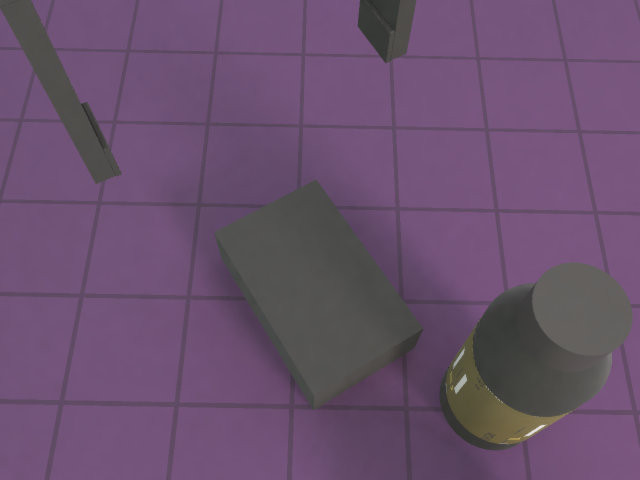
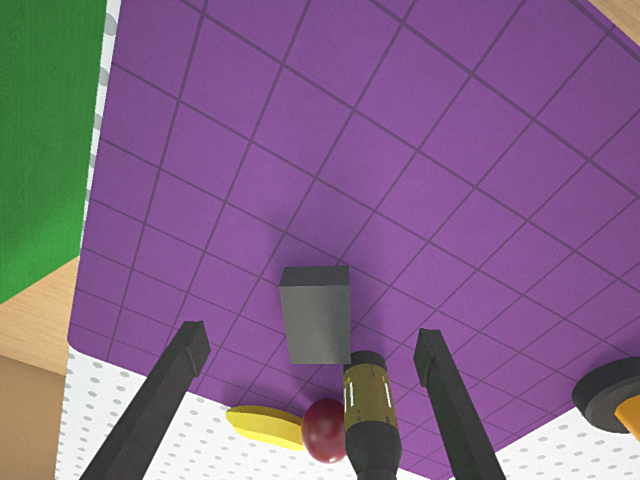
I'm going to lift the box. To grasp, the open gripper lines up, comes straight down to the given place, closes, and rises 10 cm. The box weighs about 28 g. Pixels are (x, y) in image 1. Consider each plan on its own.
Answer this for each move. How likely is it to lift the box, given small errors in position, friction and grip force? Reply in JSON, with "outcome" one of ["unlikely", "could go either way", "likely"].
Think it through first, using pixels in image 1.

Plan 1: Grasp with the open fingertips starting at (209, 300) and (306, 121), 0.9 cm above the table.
Way in: clear.
The fingers overlap it by 1.7 cm from their tips.
They meet a corner or a slope.
That's too steep for friction to hold.
Answer: {"outcome": "unlikely"}

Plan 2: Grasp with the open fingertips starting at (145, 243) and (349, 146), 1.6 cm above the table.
Way in: clear.
Between the pads: nothing. They close 0.3 cm to the side of it.
Answer: {"outcome": "unlikely"}

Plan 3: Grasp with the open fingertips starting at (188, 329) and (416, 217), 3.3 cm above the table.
Way in: clear.
Between the pads: nothing. They close 0.7 cm short of it.
Answer: {"outcome": "unlikely"}
